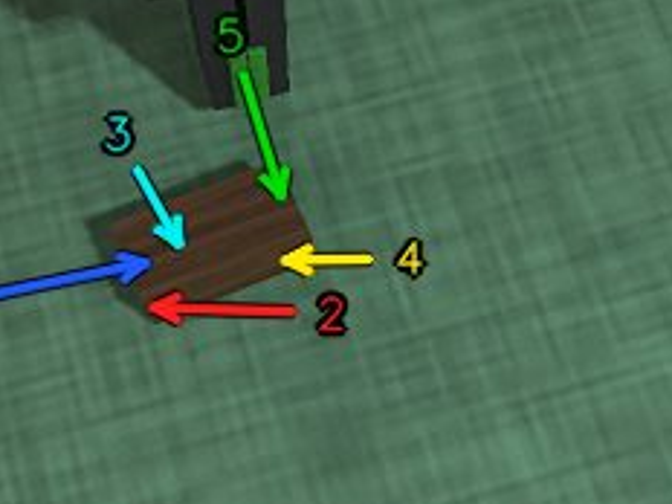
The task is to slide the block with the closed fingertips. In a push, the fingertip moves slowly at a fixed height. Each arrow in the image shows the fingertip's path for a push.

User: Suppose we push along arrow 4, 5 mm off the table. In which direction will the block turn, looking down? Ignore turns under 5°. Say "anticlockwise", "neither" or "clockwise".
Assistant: neither
